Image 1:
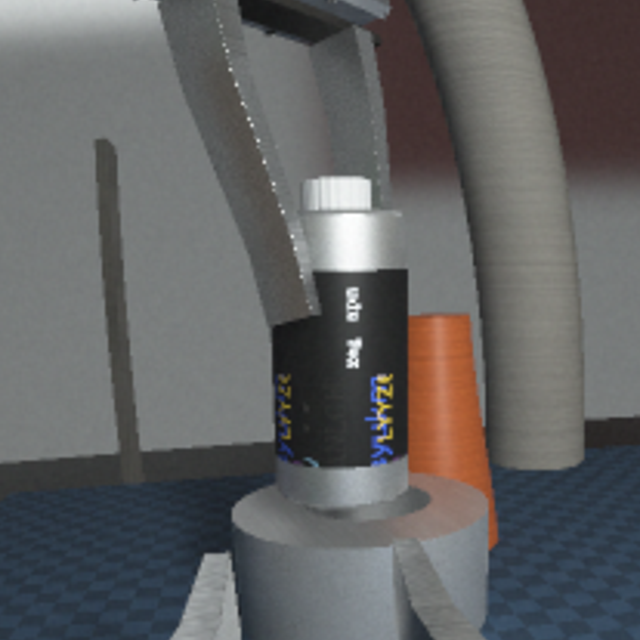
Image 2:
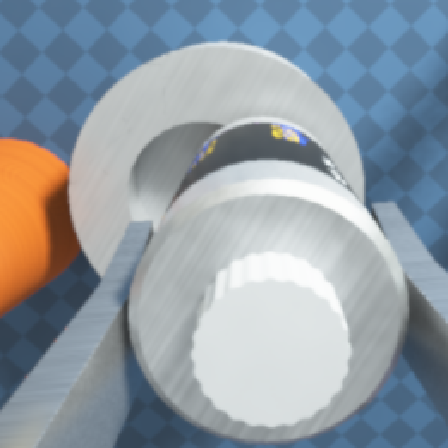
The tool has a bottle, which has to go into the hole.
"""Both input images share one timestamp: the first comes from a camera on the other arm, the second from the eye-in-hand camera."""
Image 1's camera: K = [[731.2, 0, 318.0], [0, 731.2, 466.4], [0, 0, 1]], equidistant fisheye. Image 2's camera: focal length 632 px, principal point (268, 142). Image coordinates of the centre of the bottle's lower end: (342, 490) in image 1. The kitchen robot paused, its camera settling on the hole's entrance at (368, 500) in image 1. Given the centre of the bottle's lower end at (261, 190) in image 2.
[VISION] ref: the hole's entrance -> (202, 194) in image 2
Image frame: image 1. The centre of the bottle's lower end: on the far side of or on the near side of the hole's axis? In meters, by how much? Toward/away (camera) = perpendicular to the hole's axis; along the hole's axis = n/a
near side, 0.0191 m

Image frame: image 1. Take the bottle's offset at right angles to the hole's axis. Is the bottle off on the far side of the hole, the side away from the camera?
No

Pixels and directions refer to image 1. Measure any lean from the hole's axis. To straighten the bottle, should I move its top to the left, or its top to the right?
Top to the left

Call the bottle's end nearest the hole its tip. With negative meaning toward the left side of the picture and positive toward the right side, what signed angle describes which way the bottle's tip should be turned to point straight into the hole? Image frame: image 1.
+2°

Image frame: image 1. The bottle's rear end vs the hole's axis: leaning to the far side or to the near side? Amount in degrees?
near side, 1 degree

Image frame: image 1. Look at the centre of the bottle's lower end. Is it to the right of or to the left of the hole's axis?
left

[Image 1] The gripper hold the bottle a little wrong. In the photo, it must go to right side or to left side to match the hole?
Right side

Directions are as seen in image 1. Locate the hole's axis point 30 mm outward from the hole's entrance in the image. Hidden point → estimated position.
(365, 428)

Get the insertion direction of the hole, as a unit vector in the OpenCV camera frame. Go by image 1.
[0.06, 0.97, 0.24]

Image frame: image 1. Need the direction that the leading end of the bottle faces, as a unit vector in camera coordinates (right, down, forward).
[0.03, 0.96, 0.26]

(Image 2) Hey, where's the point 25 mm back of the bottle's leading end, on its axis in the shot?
(263, 208)

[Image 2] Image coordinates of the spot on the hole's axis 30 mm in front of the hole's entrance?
(194, 220)

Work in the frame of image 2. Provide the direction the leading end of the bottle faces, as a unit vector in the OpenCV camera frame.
[-0.02, -0.15, 0.99]

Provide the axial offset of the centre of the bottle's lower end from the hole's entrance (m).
0.0103 m

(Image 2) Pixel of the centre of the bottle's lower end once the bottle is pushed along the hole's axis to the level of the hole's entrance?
(261, 182)

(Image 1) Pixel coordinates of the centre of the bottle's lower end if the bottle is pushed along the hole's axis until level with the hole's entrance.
(344, 515)
